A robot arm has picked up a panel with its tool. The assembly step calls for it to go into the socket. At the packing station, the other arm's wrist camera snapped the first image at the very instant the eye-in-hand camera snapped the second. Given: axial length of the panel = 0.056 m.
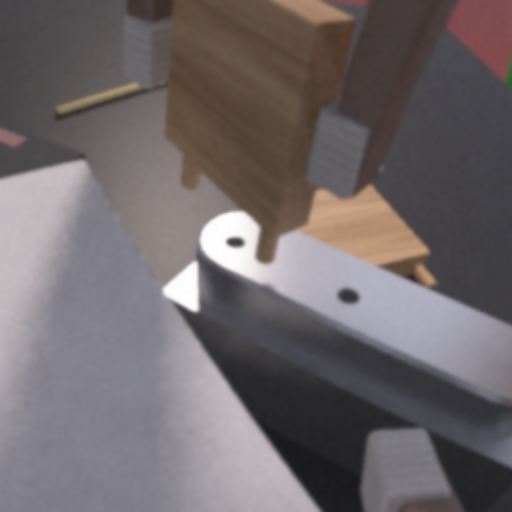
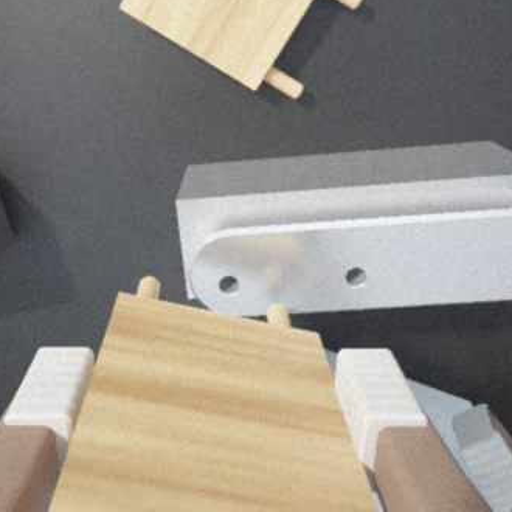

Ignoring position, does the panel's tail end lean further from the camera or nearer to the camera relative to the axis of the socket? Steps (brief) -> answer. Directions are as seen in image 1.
If it were straight, the panel would be seen about 52° from end-on
It's seen about 50° from end-on
Its tail end leans 52 - 50 = 2° nearer to the camera, so its tip points further from the camera
=> Nearer
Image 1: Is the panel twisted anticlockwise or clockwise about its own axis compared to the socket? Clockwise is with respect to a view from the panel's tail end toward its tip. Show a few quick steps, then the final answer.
Across its tip, its midline runs from (216, 223) to (232, 217)
Matched to the socket, that would run from (219, 224) to (229, 215)
So it's rolled about 20° clockwise
=> Clockwise
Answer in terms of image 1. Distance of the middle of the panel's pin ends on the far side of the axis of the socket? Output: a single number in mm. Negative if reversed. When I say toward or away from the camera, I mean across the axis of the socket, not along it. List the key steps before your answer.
Image 1: tip at (224, 220), socket at (289, 268)
Image 2: tip at (214, 298), socket at (292, 281)
Let g be the gap along the axis, d the offset away from image 1's camera, and s the offset to the right in image 1
s ≈ -15.9 mm
In image 1 it looks 8.4 mm out along the axis: 0.75 g + 0.66 d + 0.05 s = 8.4
In image 2 it looks 0.8 mm out along the axis: 0.52 g - 0.79 d - 0.31 s = 0.8
Solving: g = 4.9 mm, d = 8.4 mm
=> 8.4
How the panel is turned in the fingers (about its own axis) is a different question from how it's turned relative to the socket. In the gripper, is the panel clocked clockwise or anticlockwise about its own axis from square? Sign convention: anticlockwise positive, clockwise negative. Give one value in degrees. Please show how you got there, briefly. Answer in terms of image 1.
Across its tip, its midline runs from (216, 223) to (232, 217)
Square in the fingers, that would run from (218, 224) to (230, 216)
So it's rolled about 13° clockwise
=> -13
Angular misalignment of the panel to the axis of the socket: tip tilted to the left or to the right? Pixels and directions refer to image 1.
Left
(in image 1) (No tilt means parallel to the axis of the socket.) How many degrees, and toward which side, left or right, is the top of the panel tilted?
3 degrees, right
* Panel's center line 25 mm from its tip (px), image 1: (237, 126)
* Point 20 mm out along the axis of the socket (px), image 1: (302, 195)
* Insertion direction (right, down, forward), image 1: [-0.11, 0.81, 0.57]
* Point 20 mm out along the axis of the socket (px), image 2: (302, 337)
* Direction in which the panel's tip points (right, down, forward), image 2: [-0.02, -0.25, 0.97]
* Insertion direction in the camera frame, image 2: [0.04, -0.25, 0.97]
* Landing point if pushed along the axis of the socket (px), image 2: (215, 286)
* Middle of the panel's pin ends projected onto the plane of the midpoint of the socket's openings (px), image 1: (223, 236)
